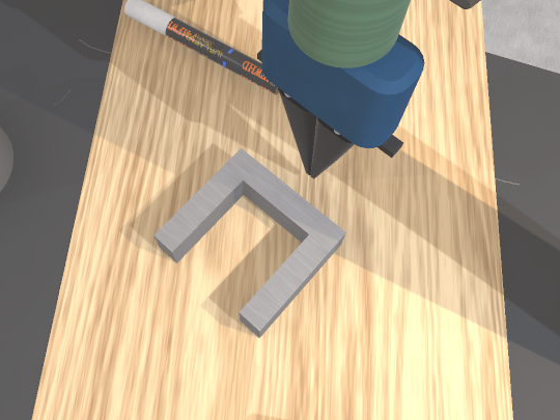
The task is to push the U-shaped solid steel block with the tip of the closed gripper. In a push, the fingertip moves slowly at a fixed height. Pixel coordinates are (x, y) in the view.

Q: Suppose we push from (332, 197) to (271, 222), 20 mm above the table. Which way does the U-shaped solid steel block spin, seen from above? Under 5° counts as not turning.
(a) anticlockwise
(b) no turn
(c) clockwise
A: b
